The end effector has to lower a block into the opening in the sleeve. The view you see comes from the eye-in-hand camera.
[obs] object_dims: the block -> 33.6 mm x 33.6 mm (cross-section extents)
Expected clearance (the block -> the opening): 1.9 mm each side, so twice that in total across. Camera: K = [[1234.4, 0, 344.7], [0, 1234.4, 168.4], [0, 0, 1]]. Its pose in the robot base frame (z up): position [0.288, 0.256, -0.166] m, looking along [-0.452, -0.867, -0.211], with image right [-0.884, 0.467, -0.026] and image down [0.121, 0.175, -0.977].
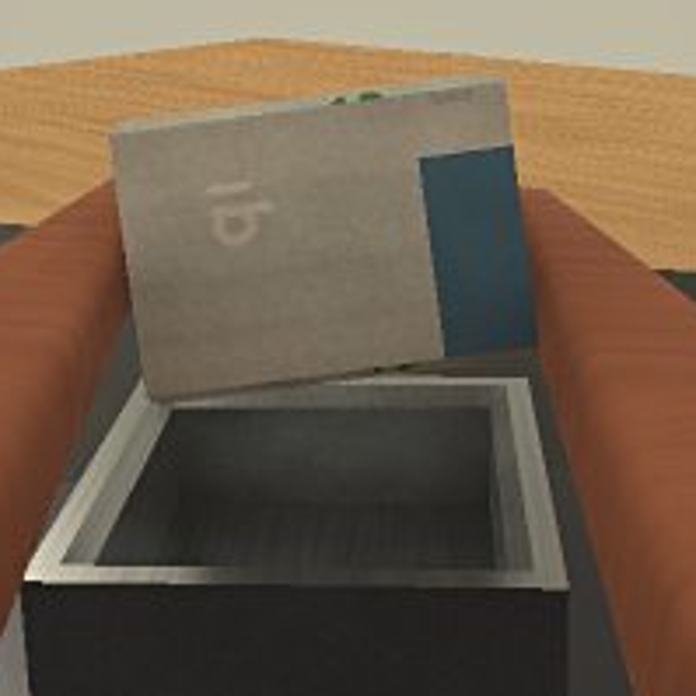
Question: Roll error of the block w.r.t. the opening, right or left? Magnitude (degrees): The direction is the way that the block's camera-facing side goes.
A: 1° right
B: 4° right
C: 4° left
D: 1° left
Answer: B
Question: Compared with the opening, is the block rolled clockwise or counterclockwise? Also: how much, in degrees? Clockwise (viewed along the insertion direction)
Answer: Counterclockwise, 4°
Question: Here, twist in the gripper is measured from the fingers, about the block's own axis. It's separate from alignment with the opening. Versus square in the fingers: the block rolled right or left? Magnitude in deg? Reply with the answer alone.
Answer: Left, 1°
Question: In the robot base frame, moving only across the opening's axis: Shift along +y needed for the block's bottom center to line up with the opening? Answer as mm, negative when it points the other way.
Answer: -4.5
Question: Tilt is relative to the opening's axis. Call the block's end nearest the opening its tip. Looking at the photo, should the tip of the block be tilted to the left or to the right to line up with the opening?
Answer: To the left.
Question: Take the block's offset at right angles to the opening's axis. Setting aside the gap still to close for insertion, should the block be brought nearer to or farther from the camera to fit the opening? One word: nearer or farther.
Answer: farther
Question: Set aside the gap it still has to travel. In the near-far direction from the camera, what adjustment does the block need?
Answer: Move it farther from the camera.
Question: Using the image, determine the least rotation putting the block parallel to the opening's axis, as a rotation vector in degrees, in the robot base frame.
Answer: [-12, -1, 0]
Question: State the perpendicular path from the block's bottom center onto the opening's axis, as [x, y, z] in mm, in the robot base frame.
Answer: [1.8, -4.5, 0.0]
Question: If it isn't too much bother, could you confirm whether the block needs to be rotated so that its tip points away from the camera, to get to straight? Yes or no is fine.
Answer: Yes
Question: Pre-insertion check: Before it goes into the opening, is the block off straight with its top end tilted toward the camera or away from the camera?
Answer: Its top end is tilted 10° away from the camera.
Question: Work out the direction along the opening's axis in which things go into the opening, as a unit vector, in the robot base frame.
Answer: [0.00, 0.00, -1.00]
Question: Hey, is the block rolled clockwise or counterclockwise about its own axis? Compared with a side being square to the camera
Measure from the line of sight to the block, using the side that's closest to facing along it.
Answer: Clockwise
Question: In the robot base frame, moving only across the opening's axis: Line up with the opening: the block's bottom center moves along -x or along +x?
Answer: +x
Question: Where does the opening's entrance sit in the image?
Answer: (315, 462)
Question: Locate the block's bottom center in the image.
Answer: (347, 346)
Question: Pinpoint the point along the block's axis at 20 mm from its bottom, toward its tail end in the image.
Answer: (319, 144)
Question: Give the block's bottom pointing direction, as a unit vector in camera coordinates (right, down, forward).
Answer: [0.14, 0.99, 0.04]
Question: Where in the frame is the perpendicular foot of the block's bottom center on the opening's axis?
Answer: (310, 336)
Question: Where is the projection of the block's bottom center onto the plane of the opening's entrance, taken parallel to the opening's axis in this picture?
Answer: (350, 475)
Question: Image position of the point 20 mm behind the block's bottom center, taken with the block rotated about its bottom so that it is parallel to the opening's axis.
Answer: (341, 146)
